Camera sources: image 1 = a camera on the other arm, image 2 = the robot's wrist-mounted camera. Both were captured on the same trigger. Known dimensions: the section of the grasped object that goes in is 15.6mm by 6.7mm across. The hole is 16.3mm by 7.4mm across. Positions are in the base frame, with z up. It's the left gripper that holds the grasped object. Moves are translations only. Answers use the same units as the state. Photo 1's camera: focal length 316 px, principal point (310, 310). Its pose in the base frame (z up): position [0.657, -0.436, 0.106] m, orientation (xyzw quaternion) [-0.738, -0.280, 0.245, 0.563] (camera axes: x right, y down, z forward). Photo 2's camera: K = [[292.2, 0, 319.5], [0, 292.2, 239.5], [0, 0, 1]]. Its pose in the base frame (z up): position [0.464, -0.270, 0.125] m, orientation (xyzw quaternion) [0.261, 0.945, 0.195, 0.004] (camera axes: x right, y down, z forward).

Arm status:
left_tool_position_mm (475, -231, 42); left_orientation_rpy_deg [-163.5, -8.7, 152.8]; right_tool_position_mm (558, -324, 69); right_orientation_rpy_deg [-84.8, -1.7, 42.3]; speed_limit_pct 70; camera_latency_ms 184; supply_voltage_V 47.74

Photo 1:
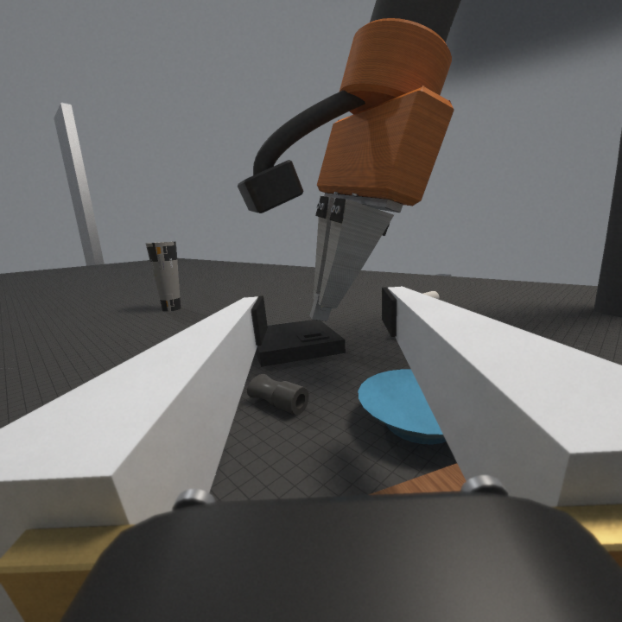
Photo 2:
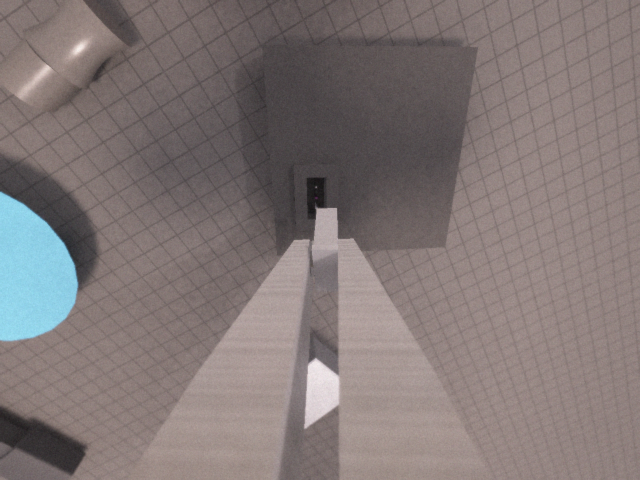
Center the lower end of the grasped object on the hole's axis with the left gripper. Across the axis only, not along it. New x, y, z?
(474, -238, 42)

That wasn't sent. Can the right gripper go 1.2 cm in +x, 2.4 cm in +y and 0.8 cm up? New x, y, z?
(570, -300, 77)
